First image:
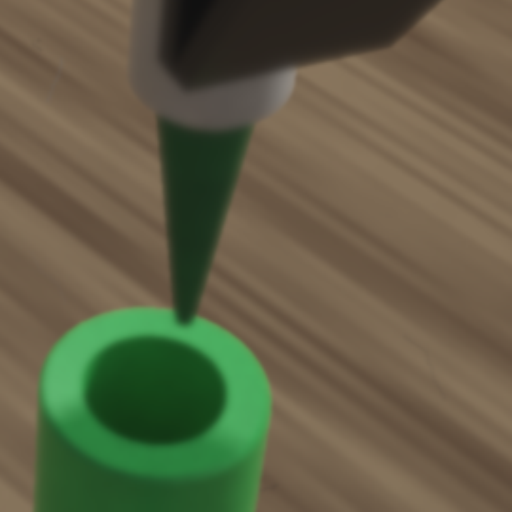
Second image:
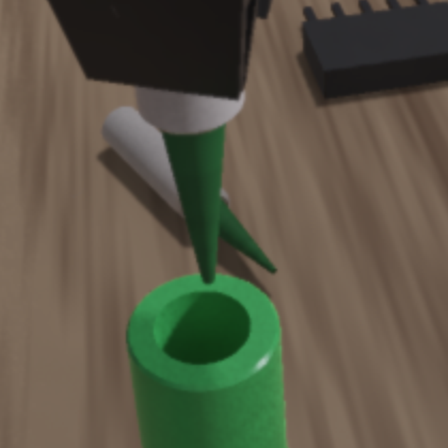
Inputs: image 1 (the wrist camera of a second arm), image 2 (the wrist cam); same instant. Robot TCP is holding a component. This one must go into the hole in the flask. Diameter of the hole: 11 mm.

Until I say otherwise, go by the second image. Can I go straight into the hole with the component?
Yes. It's lined up and straight, so push it straight in.
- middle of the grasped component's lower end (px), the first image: (184, 319)
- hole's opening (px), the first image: (154, 388)
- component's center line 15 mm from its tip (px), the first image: (199, 170)
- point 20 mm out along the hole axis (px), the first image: (172, 200)
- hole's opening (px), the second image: (202, 326)
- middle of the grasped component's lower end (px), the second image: (208, 280)
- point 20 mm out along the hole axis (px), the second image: (188, 186)
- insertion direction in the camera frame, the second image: [0.08, 0.88, 0.47]
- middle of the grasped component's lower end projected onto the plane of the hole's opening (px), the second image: (213, 333)
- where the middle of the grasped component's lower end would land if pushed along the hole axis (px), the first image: (176, 390)
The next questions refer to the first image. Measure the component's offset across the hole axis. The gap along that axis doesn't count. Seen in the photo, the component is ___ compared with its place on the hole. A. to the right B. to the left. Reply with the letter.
A
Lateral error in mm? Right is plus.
2 mm
